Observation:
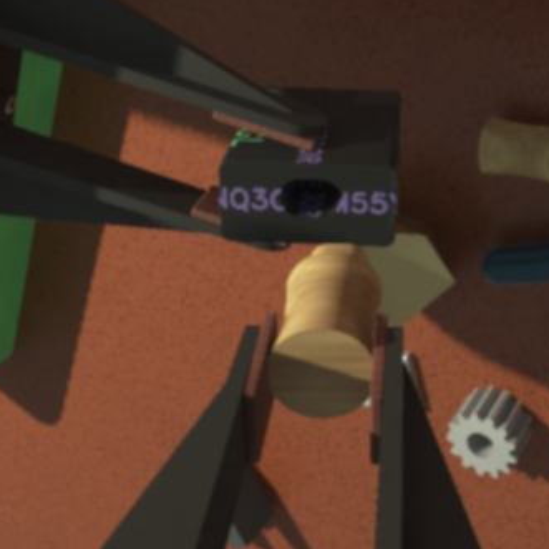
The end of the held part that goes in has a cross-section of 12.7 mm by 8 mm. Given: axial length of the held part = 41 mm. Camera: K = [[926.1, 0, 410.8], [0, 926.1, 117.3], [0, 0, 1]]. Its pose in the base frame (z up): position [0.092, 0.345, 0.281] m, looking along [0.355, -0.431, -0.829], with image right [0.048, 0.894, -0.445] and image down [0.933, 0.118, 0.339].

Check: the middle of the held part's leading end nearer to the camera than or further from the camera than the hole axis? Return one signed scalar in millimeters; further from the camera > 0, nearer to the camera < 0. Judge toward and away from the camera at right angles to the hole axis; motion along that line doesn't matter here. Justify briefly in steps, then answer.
Tip at (340, 259), hole at (310, 198)
Gap along the axis ≈ 13.0 mm
Pushed straight in, it lands at (344, 231)
Its miss has a component of 25.8 px further from the camera
Scale that way ≈ 3.89 px/mm
Offset = 25.8 / 3.89 = 6.6 mm
Answer: 6.6
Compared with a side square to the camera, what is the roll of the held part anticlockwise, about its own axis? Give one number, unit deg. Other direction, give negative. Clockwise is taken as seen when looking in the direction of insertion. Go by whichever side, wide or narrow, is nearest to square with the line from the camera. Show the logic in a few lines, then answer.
Across its tip, its midline runs from (313, 259) to (367, 259)
Square to the camera, that would run from (313, 255) to (367, 263)
So it's rolled about 9° anticlockwise
Answer: 9
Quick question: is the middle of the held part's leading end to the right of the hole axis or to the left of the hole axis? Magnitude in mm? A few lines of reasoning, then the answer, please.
Tip at (340, 259), hole at (310, 198)
Gap along the axis ≈ 13.0 mm
Pushed straight in, it lands at (344, 231)
Its miss has a component of 40.1 px to the right
Scale that way ≈ 4.36 px/mm
Offset = 40.1 / 4.36 = 9.2 mm
Answer: right, 9.2 mm
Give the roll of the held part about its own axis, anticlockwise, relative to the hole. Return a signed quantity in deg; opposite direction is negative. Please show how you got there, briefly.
Across its tip, its midline runs from (313, 259) to (367, 259)
Matched to the hole, that would run from (313, 258) to (367, 260)
So it's rolled about 2° anticlockwise
Answer: 2
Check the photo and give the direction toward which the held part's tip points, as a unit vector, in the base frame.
[0.01, -0.44, -0.90]
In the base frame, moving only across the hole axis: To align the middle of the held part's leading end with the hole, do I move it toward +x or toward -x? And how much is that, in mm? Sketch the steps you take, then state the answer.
Move to the right ≈ -9.2 mm, along [0.26, 0.87, -0.42]
Move further from the camera ≈ -6.6 mm, along [0.97, -0.23, 0.12]
x: -9.2 × 0.26 + -6.6 × 0.97 = -8.8 mm
Answer: -x, 8.8 mm
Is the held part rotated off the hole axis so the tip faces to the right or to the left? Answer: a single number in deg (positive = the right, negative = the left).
0
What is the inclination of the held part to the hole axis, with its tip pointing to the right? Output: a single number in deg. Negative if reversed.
0
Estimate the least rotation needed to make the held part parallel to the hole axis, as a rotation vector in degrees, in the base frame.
[0, 0, 0]
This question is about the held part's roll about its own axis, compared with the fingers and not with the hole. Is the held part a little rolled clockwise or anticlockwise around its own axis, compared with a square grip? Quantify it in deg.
0 deg
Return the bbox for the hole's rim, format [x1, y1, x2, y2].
[279, 178, 341, 217]
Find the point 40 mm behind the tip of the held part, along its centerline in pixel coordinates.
(321, 370)
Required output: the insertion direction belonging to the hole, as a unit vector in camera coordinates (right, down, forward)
[0.01, -0.35, 0.94]
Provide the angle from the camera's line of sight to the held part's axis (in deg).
30 deg
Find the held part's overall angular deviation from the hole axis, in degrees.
0 deg
